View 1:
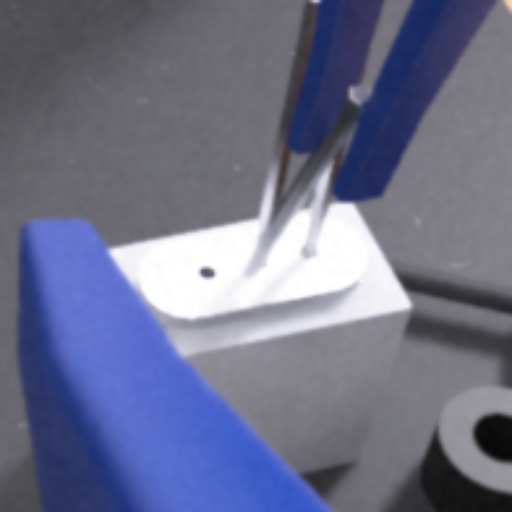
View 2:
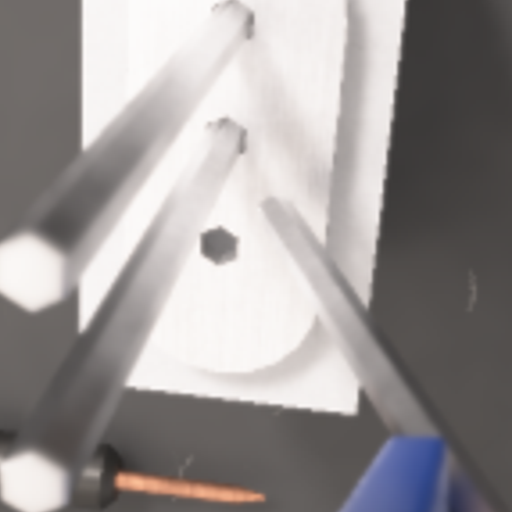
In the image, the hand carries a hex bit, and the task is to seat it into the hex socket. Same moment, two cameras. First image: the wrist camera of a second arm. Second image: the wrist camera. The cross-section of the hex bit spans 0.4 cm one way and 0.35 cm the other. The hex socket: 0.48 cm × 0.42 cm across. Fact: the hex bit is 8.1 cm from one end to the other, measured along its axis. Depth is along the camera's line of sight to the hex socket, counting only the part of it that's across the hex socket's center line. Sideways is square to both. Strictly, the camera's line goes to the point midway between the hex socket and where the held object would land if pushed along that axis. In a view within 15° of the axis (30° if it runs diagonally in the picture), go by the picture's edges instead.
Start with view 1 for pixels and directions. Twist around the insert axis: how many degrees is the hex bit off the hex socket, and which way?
10°, counterclockwise
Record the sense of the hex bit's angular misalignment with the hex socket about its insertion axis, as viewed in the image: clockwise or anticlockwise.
anticlockwise
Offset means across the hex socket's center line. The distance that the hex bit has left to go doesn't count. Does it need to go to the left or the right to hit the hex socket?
left
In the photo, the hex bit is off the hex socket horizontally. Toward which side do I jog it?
The left side
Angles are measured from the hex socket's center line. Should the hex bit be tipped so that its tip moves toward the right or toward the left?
Its tip should move toward the right.
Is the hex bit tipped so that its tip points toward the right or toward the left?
Its tip points toward the left.
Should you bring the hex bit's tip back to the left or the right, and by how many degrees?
The right, 8°
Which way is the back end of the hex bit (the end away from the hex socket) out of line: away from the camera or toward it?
Toward it
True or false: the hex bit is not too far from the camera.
True
